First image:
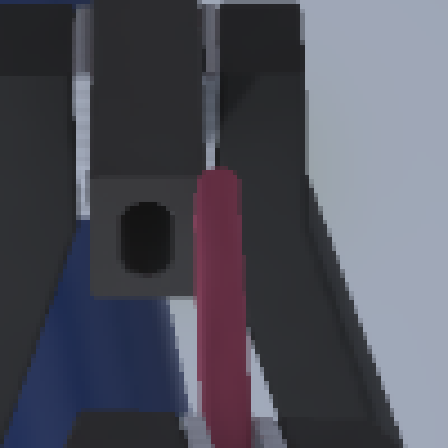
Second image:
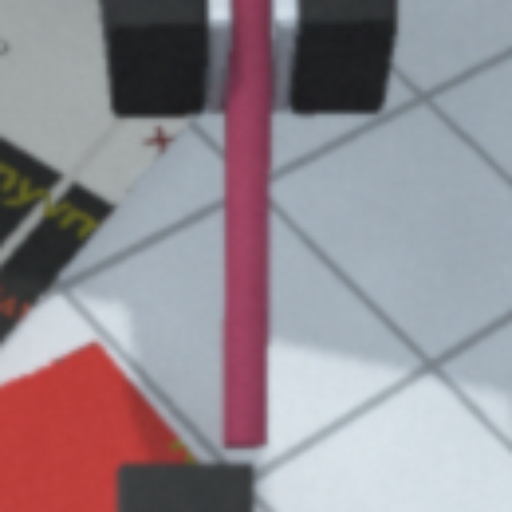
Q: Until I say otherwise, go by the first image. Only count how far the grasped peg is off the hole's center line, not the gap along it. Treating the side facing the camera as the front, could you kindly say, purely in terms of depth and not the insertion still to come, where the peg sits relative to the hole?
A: In front of it
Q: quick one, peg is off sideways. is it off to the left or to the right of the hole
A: to the right
